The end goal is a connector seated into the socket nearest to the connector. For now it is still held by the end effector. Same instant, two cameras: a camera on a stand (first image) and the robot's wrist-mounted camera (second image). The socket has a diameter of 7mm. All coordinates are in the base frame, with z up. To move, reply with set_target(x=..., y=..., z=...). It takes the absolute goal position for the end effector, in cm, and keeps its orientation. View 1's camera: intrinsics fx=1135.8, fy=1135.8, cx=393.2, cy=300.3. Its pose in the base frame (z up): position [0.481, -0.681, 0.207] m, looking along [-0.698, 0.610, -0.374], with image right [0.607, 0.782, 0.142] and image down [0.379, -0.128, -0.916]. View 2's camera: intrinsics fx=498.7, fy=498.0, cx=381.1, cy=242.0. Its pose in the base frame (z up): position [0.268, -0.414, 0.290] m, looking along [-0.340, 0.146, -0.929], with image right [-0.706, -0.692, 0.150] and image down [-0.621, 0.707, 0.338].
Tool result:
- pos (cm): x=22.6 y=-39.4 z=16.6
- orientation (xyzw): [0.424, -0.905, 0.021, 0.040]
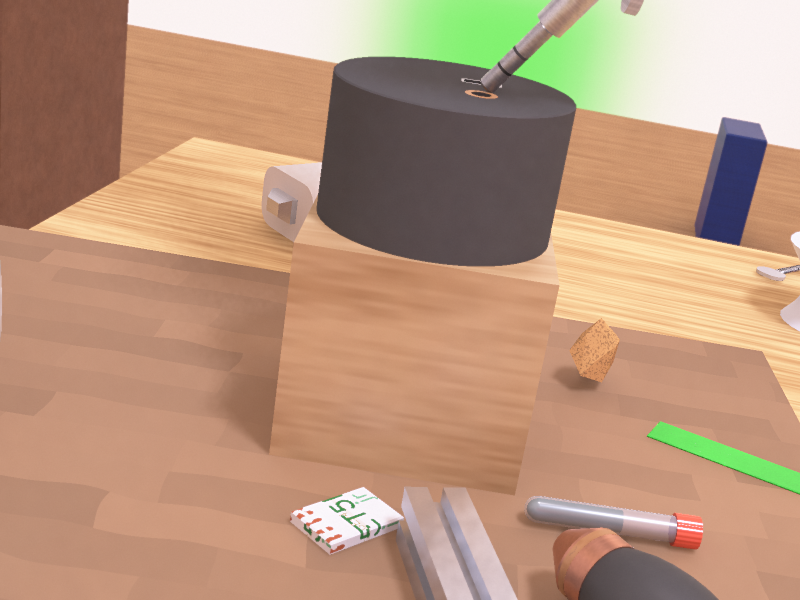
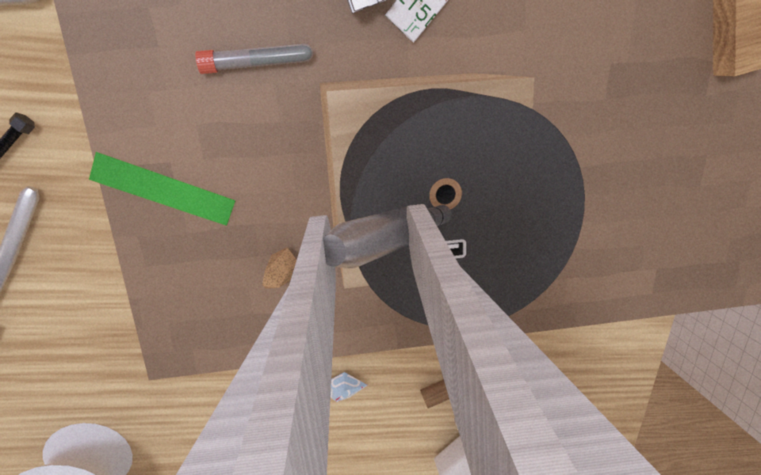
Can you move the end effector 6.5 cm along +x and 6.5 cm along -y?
set_target(x=29.1, y=-45.9, z=16.6)
